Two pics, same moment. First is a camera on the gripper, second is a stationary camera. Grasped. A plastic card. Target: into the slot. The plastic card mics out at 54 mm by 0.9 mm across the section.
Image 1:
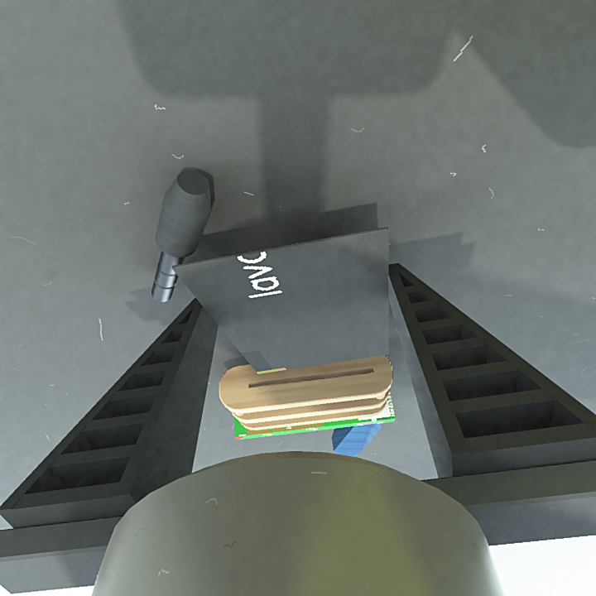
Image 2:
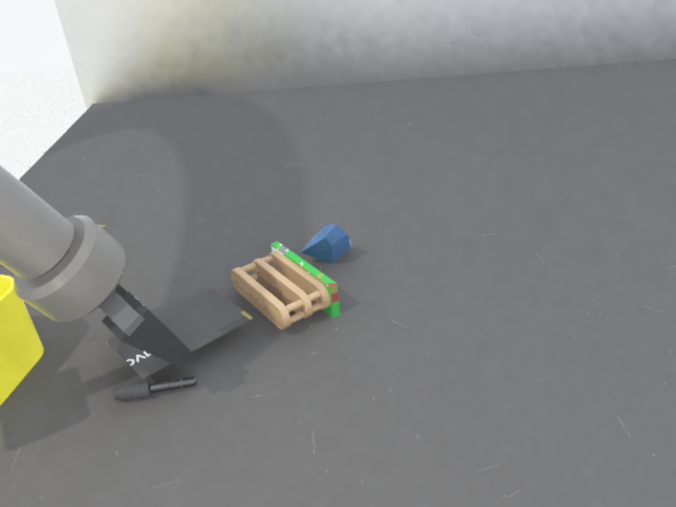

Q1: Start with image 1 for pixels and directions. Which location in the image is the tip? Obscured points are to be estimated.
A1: [322, 363]

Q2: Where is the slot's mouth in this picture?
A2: [310, 378]

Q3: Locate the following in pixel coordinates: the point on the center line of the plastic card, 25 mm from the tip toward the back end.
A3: [313, 340]

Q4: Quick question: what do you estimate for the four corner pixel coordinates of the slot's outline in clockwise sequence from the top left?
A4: [249, 383], [373, 368], [373, 372], [249, 388]

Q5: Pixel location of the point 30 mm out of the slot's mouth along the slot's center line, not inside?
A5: [305, 352]

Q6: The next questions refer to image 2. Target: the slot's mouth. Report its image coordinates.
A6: [254, 297]

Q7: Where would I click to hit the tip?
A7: [232, 302]

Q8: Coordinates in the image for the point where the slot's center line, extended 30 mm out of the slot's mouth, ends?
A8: [218, 314]

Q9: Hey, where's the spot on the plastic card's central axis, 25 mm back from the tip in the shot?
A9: [203, 317]

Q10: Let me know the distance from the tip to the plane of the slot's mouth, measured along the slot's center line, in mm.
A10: 15.2

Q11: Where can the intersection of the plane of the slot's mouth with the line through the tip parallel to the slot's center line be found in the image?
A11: [250, 294]

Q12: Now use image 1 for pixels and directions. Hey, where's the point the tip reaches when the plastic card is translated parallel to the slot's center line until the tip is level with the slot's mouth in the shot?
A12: [323, 375]

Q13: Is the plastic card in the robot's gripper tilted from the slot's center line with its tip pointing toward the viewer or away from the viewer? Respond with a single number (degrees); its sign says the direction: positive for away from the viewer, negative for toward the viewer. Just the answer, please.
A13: 0

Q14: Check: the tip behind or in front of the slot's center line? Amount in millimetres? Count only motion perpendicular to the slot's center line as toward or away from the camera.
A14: 0.0 mm

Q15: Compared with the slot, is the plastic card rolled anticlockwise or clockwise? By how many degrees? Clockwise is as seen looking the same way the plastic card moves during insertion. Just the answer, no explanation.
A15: 0°

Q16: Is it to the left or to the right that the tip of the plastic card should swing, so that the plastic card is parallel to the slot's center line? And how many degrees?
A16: 4° left

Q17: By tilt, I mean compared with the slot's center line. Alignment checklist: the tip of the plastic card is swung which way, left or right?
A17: right

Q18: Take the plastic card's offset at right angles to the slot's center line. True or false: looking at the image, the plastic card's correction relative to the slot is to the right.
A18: False

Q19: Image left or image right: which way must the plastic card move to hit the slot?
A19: Image left

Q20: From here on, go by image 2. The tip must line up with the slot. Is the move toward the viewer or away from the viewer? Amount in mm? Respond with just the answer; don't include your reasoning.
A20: 4.9 mm toward

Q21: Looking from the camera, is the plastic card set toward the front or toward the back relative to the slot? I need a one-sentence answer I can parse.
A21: It is set toward the back.
